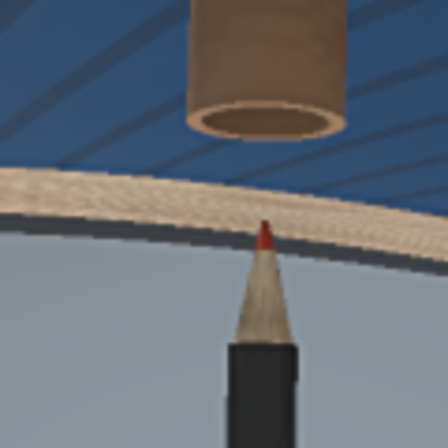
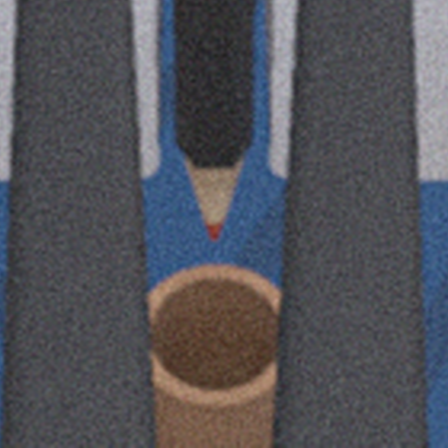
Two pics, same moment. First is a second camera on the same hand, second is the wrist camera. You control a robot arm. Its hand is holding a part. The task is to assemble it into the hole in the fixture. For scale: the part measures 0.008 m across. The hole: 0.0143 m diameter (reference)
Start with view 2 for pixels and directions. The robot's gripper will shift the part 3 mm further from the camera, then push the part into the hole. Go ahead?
No. That move goes the wrong way. Move the part 3 mm nearer to the camera. Then slide it straight in.
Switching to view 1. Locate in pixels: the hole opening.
(266, 122)
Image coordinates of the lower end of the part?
(265, 220)
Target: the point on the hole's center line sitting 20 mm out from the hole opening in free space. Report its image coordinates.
(262, 293)
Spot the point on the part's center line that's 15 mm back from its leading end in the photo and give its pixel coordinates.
(263, 348)
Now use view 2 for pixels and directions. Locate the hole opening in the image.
(215, 332)
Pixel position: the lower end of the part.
(214, 237)
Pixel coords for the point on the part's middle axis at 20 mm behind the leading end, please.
(214, 105)
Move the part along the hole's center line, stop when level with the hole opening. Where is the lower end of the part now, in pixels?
(214, 306)
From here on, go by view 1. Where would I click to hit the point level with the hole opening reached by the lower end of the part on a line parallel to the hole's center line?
(267, 129)
